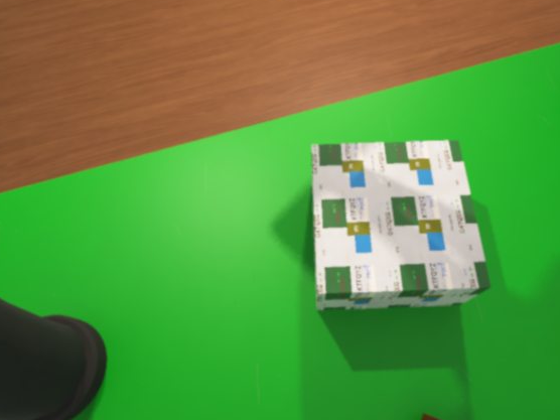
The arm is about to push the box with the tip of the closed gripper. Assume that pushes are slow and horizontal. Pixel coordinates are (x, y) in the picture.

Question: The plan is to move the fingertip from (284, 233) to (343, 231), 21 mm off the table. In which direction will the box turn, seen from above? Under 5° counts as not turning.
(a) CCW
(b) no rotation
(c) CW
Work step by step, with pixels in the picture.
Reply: In the picture, it goes mostly right.
The center of mass is at (387, 226). Projected to the push's height, it's at (384, 231).
The push's line passes through the center of mass.
Pushing right, through the center of mass, slides it with almost no turn.
Answer: b
